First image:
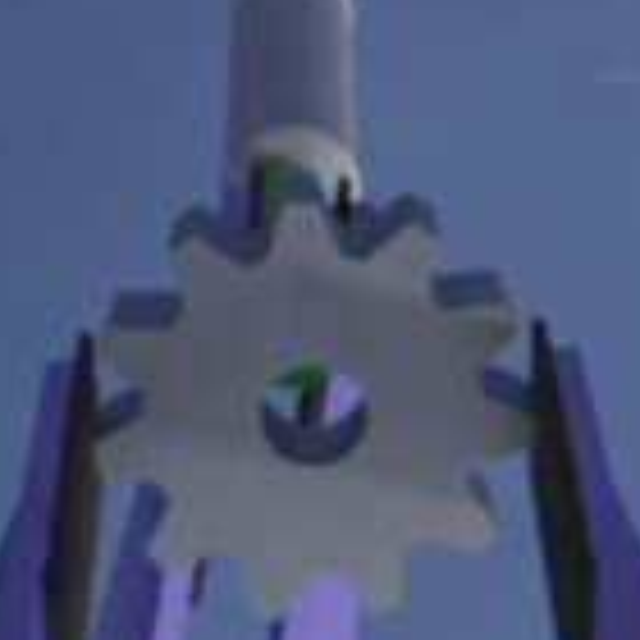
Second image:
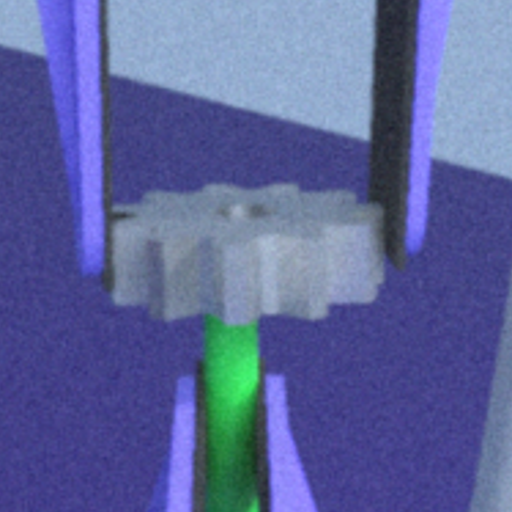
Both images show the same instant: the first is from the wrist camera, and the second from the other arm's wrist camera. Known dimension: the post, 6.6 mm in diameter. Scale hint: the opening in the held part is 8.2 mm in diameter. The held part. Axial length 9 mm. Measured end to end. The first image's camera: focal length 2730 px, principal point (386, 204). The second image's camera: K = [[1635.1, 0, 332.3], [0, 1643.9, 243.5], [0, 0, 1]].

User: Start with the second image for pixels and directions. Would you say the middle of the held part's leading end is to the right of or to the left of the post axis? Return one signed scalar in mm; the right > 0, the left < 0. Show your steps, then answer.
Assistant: Leading end at (245, 285), post at (230, 301)
Gap along the axis ≈ 2.2 mm
Pushed straight on, it lands at (245, 302)
Its miss has a component of 15.2 px to the right
Scale that way ≈ 8.16 px/mm
Offset = 15.2 / 8.16 = 1.9 mm
Answer: +1.9
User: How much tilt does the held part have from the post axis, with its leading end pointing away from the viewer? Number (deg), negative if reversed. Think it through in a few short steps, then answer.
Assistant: Leading end at (245, 285)
10 mm back along its center line: (243, 205)
If it were straight, that would be at (245, 208)
The difference has a component of 3.3 px away from the viewer
At about 2.74 px/mm, that's 3.3 / 2.74 = 1.2 mm
Its back end leans asin(1.2 / 10) = 7° that way, so its leading end points toward the viewer
Answer: -7
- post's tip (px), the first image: (290, 359)
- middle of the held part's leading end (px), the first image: (313, 376)
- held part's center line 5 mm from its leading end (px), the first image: (313, 398)
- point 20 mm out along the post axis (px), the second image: (229, 144)
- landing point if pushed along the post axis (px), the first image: (312, 364)
